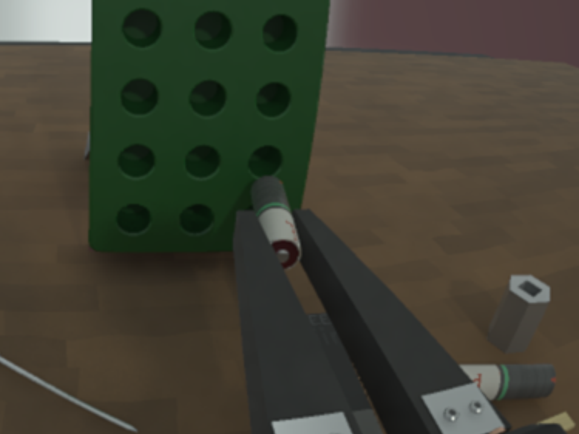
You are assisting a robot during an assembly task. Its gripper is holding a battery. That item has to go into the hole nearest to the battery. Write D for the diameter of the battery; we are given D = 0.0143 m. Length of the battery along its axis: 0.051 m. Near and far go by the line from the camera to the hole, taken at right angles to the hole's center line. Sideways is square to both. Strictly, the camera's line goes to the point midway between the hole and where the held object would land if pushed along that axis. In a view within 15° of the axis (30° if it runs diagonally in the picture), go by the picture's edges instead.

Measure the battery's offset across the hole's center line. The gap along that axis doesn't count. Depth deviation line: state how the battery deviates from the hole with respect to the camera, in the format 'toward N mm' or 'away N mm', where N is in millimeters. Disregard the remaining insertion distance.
away 7.4 mm
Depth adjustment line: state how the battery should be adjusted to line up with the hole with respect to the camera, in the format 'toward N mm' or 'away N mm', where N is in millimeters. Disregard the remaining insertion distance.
toward 7.4 mm
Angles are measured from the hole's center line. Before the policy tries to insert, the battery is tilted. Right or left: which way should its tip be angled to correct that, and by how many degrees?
Left, 8 degrees
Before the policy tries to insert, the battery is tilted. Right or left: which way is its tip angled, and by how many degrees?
Right, 8 degrees
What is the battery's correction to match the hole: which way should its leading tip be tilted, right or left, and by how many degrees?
Left, 8 degrees
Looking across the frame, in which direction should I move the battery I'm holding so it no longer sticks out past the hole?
To the right.
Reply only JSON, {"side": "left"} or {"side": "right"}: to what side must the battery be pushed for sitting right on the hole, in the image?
{"side": "right"}
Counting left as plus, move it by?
-5.8 mm
